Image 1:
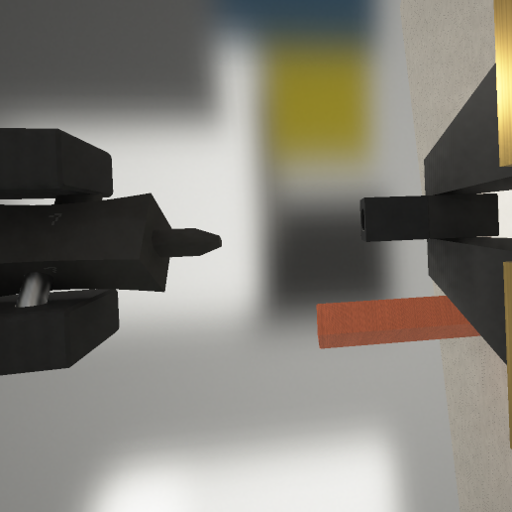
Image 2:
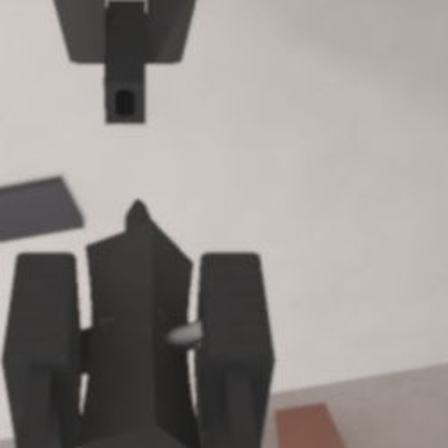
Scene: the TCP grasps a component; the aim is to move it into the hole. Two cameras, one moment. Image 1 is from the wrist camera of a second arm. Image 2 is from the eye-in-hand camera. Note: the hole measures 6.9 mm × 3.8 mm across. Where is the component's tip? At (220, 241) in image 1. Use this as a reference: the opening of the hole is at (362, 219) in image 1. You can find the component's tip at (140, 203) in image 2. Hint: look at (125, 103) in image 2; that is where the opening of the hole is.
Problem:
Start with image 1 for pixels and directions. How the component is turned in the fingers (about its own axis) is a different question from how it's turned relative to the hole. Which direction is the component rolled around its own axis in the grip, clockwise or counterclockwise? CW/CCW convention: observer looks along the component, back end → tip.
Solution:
Counterclockwise
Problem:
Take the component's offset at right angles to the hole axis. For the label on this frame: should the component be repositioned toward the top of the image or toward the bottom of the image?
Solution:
Top
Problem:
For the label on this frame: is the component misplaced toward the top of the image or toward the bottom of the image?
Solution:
Bottom
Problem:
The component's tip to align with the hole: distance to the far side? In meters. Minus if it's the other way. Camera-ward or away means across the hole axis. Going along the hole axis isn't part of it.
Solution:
0.0014
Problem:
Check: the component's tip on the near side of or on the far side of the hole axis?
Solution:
Near side
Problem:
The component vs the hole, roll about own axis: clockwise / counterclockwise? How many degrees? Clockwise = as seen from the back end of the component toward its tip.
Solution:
Counterclockwise, 31°
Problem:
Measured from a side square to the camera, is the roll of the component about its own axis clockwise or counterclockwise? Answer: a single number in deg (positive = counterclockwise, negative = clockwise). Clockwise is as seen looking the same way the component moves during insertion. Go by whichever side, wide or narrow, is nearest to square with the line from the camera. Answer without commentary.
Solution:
29
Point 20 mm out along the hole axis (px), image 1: (249, 224)
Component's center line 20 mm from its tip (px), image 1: (93, 246)
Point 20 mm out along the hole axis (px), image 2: (123, 187)
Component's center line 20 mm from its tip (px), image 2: (140, 309)
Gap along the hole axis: 0.0247 m
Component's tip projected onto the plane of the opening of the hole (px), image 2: (139, 97)
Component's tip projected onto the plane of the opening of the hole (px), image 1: (364, 234)
